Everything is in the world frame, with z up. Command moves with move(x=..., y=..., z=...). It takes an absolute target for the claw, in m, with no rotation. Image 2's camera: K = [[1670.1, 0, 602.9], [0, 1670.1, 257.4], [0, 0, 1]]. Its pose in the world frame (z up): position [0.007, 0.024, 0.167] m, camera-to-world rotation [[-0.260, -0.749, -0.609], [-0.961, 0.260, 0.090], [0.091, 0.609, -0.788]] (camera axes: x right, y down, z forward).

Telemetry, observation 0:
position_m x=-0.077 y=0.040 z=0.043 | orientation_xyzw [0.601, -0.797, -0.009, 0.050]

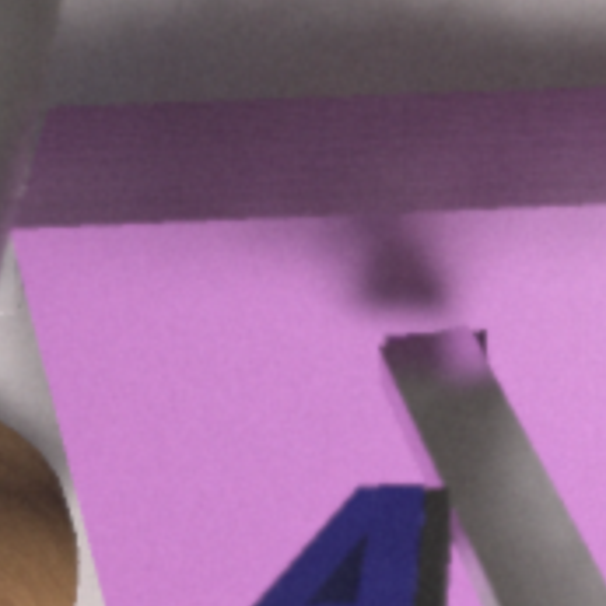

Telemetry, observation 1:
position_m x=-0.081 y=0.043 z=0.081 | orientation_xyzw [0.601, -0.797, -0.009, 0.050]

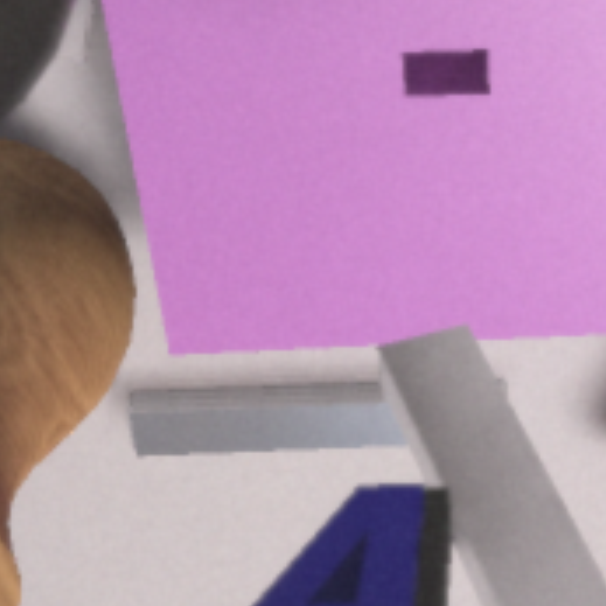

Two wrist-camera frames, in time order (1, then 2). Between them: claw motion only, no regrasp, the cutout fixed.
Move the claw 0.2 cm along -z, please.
move(x=-0.081, y=0.043, z=0.079)
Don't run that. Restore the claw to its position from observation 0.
move(x=-0.077, y=0.040, z=0.043)
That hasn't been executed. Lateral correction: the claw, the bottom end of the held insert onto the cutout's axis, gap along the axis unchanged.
move(x=-0.081, y=0.040, z=0.081)
